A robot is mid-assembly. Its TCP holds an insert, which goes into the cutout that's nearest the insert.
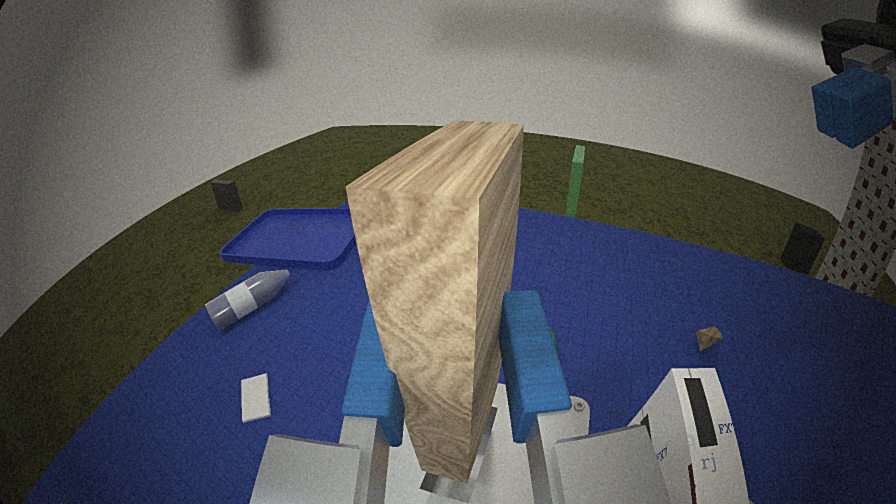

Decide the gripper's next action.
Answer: It's lined up and straight, so slide it straight in.
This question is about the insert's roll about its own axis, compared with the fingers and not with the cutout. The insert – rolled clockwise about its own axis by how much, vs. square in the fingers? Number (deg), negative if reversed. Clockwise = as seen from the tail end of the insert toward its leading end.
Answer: 19
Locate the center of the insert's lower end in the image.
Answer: (463, 425)
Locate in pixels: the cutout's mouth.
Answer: (461, 447)
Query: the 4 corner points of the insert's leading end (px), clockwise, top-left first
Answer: (459, 375), (497, 384), (467, 483), (421, 470)
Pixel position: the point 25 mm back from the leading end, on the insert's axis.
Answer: (463, 389)
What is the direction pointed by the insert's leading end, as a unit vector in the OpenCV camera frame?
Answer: [0.03, 0.83, 0.56]
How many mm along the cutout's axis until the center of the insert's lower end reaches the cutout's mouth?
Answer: 23 mm
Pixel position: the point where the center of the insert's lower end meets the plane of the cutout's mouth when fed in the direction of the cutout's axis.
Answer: (463, 448)
